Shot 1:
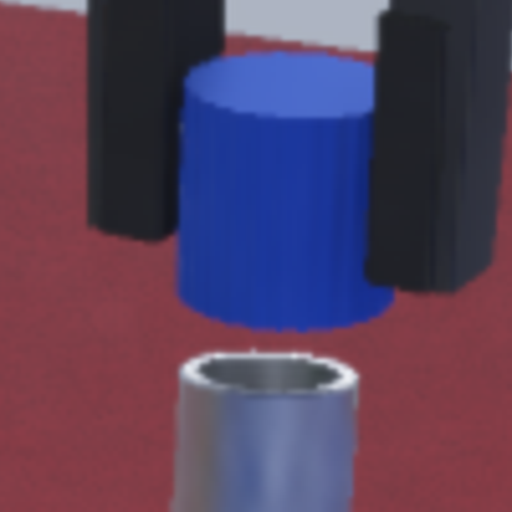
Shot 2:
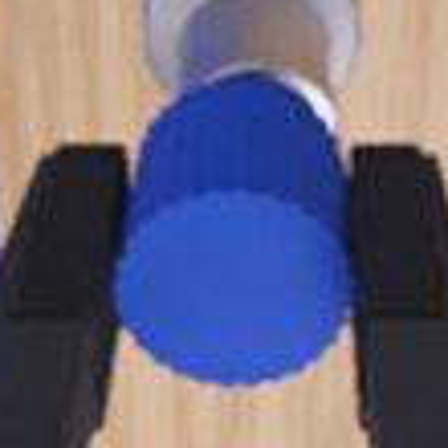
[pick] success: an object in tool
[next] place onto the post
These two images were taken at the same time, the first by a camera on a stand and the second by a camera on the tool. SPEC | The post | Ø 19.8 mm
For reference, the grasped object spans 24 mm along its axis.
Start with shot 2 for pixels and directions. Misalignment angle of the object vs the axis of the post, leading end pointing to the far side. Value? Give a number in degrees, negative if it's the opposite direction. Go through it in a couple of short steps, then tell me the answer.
Leading end at (240, 170)
20 mm back along its center line: (235, 270)
If it were straight, that would be at (244, 288)
The difference has a component of 16.9 px to the near side
At about 7.36 px/mm, that's 16.9 / 7.36 = 2.3 mm
Its tail end leans asin(2.3 / 20) = 7° that way, so its leading end points to the far side
Answer: 7
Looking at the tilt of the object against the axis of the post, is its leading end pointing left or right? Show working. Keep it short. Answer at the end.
Leading end at (240, 170)
20 mm back along its center line: (235, 270)
If it were straight, that would be at (244, 288)
The difference has a component of 8.1 px left
At about 9.79 px/mm, that's 8.1 / 9.79 = 0.8 mm
Its tail end leans asin(0.8 / 20) = 2° that way, so its leading end points right
Answer: Right
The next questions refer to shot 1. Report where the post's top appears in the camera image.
(269, 372)
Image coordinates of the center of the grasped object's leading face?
(284, 293)
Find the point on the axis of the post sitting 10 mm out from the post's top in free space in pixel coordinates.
(274, 283)
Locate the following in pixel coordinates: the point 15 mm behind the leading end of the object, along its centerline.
(291, 163)
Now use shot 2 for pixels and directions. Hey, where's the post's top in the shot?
(257, 134)
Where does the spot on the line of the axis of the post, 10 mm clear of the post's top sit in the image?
(259, 185)
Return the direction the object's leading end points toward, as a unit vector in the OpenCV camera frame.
[0.00, -0.48, 0.88]
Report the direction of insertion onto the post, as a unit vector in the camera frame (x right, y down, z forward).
[-0.04, -0.57, 0.82]
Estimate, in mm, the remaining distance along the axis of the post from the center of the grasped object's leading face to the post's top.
9.4 mm
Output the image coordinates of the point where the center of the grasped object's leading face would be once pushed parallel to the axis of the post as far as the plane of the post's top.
(239, 123)
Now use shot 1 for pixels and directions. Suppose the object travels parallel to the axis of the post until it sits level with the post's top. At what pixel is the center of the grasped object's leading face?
(280, 378)
